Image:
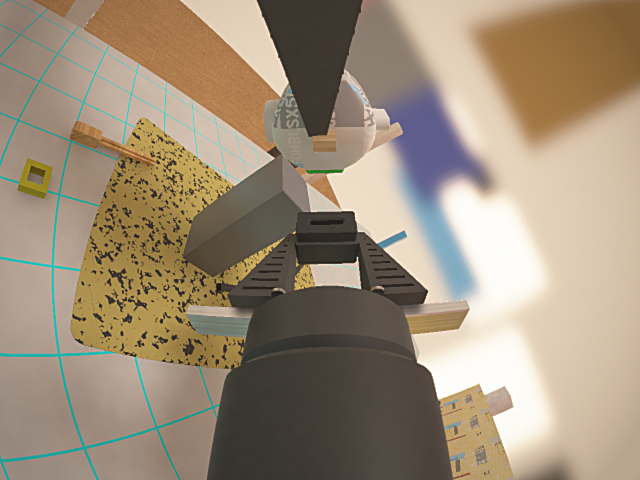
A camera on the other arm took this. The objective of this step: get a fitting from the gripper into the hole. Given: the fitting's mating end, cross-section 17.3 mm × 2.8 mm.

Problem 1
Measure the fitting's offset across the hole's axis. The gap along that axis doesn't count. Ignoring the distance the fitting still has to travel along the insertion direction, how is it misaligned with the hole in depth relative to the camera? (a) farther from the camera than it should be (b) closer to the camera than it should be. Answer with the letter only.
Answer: a
